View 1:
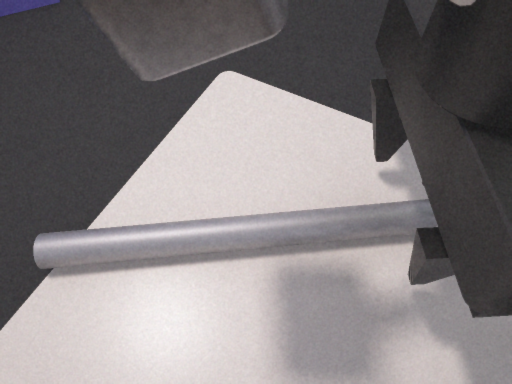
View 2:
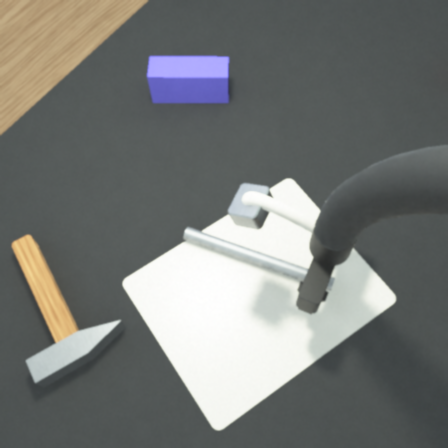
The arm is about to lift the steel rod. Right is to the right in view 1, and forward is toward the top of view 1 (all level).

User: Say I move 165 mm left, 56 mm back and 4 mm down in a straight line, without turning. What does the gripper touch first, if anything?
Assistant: The steel rod
